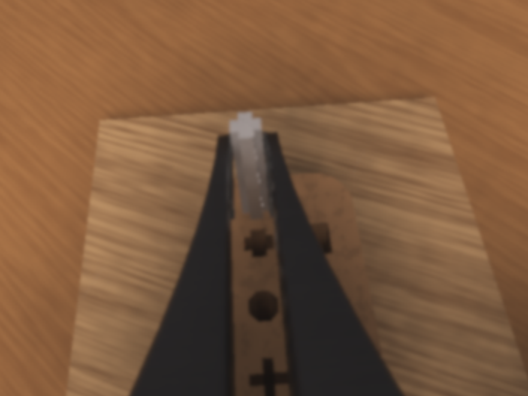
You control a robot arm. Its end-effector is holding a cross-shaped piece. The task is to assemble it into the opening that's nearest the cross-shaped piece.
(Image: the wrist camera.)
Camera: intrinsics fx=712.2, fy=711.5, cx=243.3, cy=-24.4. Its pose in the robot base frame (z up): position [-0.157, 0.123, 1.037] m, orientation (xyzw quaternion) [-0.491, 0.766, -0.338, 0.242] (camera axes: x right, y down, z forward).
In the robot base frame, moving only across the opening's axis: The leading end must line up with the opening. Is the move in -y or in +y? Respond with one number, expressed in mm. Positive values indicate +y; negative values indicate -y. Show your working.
Move right ≈ 0.2 mm, along [-0.37, -0.93, 0.00]
Move away from the camera ≈ -4.1 mm, along [0.93, -0.37, 0.00]
y: 0.2 × -0.93 + -4.1 × -0.37 = 1.3 mm
=> 1.3

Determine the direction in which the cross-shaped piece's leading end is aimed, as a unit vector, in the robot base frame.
[-0.02, -0.04, -1.00]

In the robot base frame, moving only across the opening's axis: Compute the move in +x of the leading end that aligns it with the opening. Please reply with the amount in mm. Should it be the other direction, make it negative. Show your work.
Move right ≈ 0.2 mm, along [-0.37, -0.93, 0.00]
Move away from the camera ≈ -4.1 mm, along [0.93, -0.37, 0.00]
x: 0.2 × -0.37 + -4.1 × 0.93 = -3.9 mm
=> -3.9

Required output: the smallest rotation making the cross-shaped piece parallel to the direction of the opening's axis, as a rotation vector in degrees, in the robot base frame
[2, -1, 0]

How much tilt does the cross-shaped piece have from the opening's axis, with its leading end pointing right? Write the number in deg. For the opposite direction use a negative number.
3

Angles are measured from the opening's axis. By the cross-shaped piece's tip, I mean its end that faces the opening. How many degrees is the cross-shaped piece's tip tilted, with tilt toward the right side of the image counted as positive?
3°

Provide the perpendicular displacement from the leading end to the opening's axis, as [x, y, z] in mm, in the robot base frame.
[-3.9, 1.4, 0.0]

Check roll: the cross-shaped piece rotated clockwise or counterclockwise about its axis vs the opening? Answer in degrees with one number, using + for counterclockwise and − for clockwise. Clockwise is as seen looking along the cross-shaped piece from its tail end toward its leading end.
-1

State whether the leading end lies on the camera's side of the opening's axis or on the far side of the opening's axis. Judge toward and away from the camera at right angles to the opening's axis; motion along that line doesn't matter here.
Far side

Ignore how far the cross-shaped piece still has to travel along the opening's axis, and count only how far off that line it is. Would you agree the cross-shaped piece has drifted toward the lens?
No
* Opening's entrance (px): [258, 242]
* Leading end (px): [256, 206]
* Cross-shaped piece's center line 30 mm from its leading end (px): [246, 136]
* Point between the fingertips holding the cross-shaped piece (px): [247, 140]
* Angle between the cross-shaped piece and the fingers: 73°
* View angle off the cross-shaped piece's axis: 32°
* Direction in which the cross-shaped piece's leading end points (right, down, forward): [0.09, 0.75, 0.65]
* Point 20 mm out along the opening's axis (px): [256, 201]
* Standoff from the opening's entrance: 10.9 mm
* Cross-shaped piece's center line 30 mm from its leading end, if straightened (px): [252, 136]
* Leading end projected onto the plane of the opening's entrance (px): [257, 228]
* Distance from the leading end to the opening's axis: 4.1 mm
